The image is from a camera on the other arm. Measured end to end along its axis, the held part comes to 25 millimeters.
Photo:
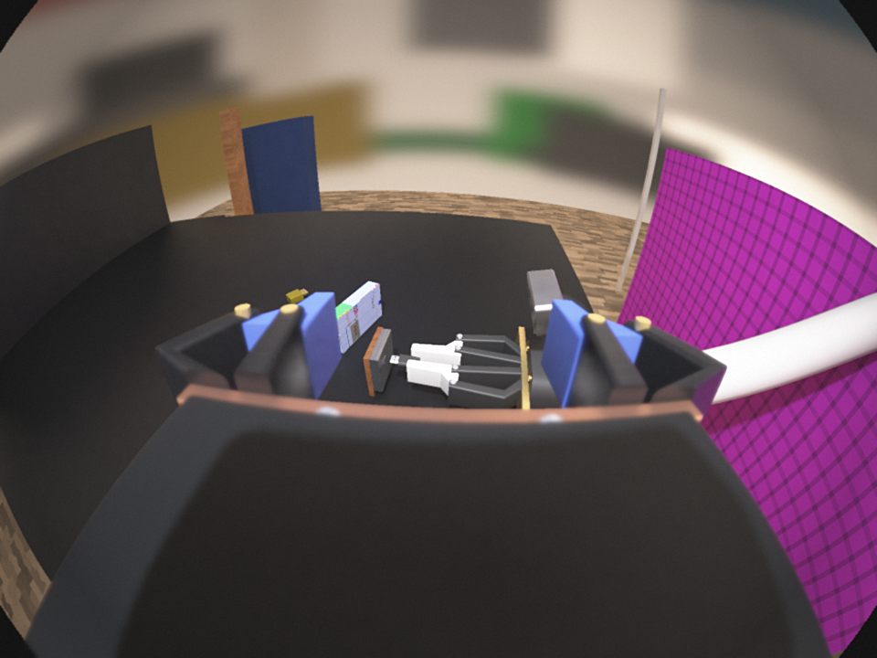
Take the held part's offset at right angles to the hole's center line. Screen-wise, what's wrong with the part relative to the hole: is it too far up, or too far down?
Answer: It's too far up on the screen.
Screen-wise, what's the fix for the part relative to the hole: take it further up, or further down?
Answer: Take it further down on the screen.
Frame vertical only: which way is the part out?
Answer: Toward the top
